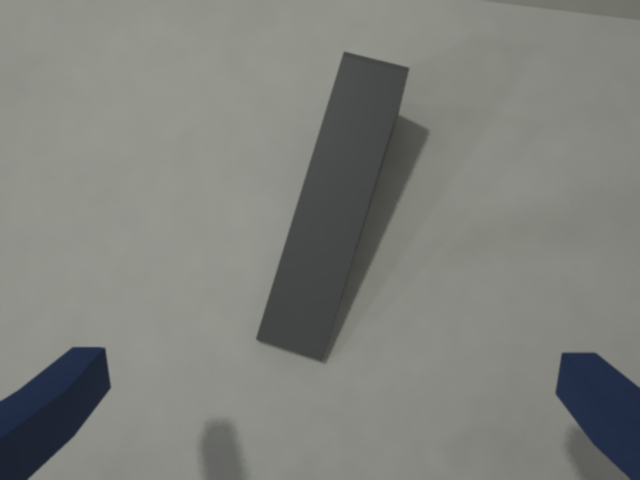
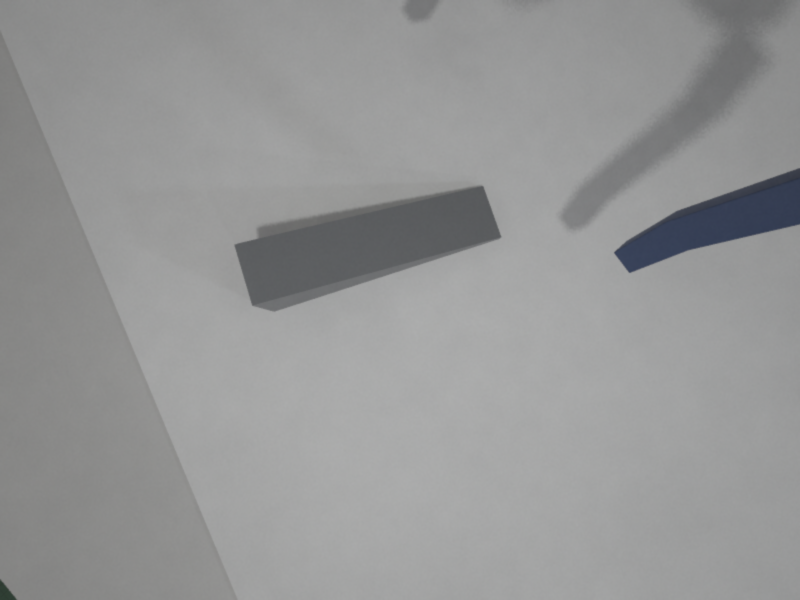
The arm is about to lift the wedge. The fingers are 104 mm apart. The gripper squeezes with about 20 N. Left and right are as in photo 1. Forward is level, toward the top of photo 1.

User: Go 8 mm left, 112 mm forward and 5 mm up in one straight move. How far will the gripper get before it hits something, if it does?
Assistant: All the way
